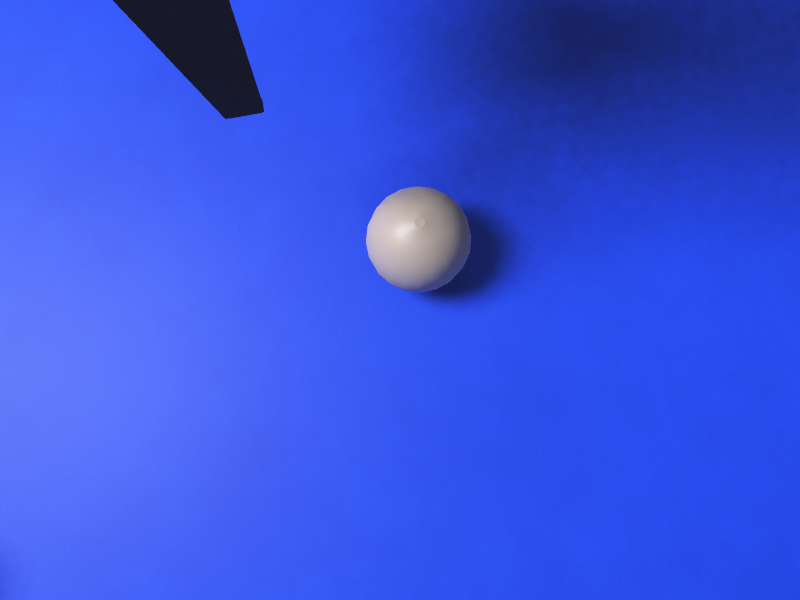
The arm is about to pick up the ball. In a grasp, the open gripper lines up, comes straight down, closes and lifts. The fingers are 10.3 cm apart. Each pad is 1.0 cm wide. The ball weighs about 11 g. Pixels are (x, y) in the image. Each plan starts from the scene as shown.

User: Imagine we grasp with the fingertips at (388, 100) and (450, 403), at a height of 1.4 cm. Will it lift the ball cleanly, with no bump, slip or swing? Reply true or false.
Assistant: true

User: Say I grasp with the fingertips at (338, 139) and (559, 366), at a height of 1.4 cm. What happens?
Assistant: It's held firmly, and lifts cleanly.

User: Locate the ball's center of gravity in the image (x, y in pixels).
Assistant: (418, 239)

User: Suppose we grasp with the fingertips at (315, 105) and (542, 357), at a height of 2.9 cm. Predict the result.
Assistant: It slips out of the fingers as they lift.

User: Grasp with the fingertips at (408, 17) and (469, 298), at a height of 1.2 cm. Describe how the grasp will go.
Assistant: A finger catches its edge, and pushes it aside.

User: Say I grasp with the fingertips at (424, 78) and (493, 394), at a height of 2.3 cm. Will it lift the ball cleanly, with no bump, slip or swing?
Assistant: No

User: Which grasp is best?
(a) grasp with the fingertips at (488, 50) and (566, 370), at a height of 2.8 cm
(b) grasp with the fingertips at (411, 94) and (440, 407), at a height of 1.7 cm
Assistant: (b)
